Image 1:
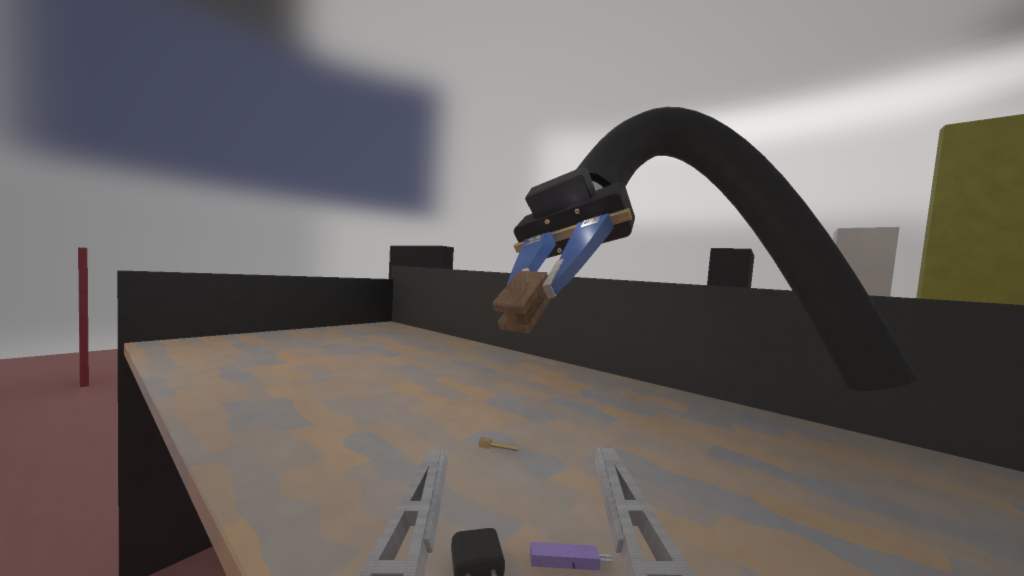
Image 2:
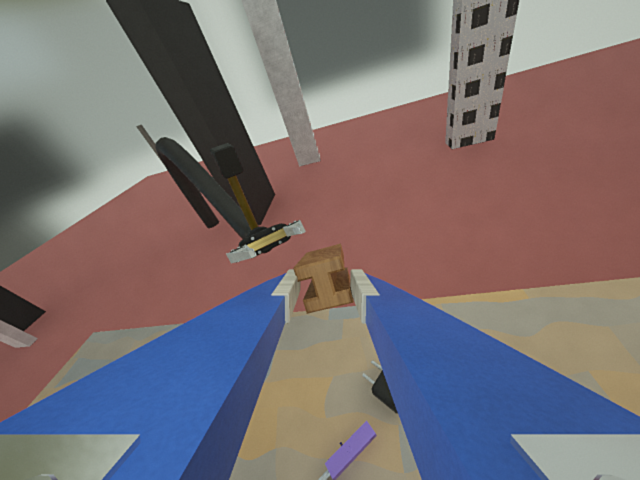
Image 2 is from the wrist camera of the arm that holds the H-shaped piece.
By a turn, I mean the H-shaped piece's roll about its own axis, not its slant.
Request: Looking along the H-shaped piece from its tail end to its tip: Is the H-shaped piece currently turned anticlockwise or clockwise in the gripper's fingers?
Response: anticlockwise
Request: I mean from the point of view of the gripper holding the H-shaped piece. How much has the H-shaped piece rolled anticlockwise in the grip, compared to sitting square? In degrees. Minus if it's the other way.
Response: 16
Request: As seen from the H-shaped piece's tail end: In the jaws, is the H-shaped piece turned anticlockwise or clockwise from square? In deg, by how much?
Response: 16° anticlockwise
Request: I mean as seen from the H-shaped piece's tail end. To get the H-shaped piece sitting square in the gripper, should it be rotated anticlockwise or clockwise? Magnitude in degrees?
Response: 16° clockwise
